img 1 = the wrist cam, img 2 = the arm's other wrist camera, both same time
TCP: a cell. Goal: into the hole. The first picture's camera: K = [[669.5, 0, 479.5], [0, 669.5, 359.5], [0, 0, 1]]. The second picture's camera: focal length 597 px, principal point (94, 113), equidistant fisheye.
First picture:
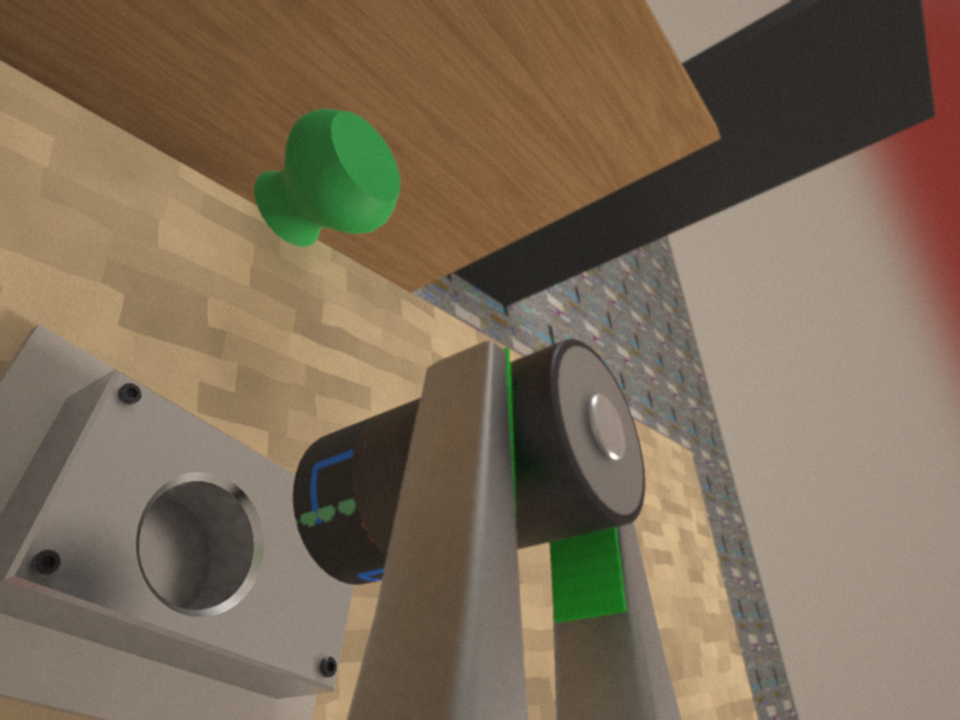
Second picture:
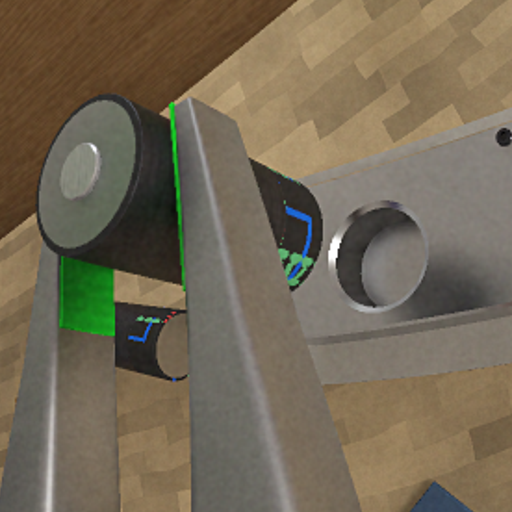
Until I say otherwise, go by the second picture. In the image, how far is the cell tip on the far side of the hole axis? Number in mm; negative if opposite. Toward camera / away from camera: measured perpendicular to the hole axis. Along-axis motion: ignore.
0.2

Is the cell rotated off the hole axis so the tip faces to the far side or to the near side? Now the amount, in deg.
0°

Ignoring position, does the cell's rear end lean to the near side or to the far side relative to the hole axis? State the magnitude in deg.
0°
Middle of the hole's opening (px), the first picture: (205, 541)
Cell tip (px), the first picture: (351, 506)
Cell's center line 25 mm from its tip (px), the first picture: (441, 478)
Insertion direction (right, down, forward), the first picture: [-0.81, 0.33, 0.49]
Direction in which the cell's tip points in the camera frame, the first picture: [-0.80, 0.33, 0.50]
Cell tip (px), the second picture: (269, 239)
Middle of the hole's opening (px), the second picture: (376, 256)
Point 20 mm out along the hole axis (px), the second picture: (349, 245)
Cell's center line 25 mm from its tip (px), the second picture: (206, 217)
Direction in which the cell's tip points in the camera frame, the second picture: [0.77, 0.34, 0.53]
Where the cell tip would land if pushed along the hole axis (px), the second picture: (369, 273)
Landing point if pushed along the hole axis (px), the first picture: (188, 556)
